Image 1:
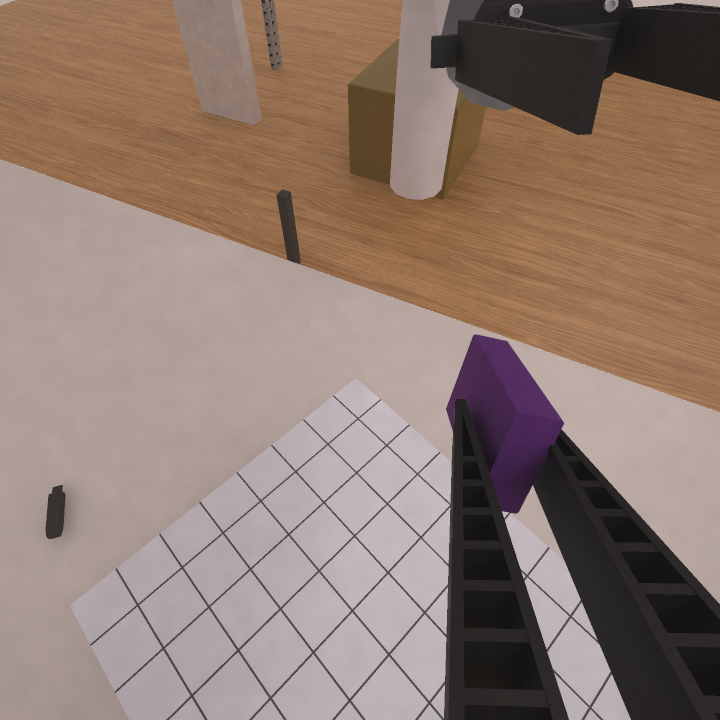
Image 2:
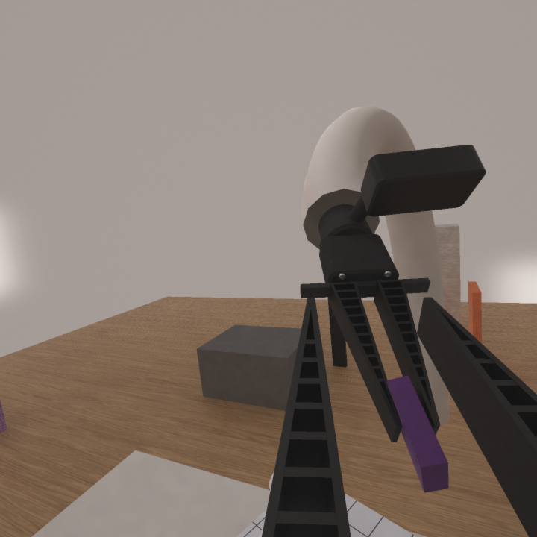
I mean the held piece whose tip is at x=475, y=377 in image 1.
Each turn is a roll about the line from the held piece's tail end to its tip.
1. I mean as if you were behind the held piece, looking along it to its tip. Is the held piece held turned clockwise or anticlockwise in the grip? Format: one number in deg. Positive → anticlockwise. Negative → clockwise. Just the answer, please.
-14.8
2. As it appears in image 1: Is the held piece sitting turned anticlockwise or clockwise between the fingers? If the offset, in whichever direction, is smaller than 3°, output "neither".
clockwise
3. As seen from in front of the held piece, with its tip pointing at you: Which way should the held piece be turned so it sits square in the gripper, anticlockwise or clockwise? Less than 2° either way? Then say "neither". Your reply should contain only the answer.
clockwise
